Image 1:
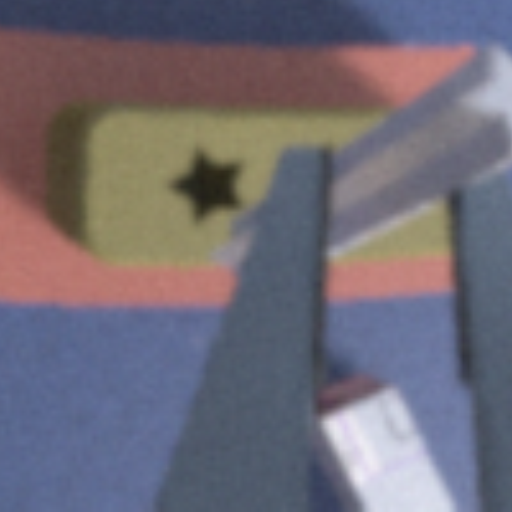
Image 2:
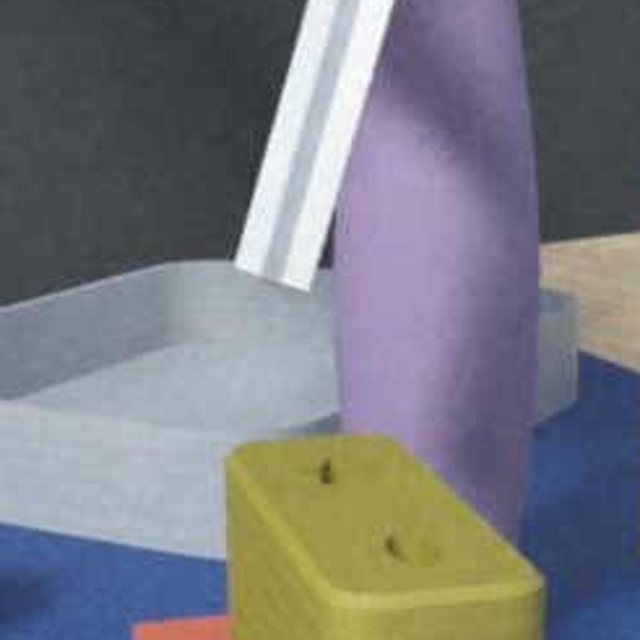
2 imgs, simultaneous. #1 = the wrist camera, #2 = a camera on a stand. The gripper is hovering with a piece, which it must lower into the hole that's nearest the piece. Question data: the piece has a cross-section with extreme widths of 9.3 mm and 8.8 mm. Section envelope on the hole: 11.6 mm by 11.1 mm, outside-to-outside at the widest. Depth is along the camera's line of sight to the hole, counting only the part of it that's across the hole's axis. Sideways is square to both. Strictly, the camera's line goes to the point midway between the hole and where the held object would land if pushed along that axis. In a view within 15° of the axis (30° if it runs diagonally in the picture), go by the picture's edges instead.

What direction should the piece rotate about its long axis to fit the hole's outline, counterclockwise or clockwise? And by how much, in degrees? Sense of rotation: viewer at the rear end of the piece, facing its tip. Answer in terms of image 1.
0.0°

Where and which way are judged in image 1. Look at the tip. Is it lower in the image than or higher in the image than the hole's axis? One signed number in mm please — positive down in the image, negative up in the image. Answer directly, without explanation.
7

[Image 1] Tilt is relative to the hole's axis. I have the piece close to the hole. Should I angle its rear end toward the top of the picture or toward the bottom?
Bottom

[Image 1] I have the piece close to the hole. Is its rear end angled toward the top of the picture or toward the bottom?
Top
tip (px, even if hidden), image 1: (247, 256)
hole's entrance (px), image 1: (209, 186)
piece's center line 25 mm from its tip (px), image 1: (325, 214)
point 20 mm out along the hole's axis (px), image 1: (259, 198)
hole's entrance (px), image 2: (342, 471)
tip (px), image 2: (275, 282)
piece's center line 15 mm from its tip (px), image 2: (311, 154)
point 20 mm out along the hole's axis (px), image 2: (340, 300)
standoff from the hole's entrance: 22 mm
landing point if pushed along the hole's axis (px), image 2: (279, 471)
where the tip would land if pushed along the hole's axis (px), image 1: (193, 235)
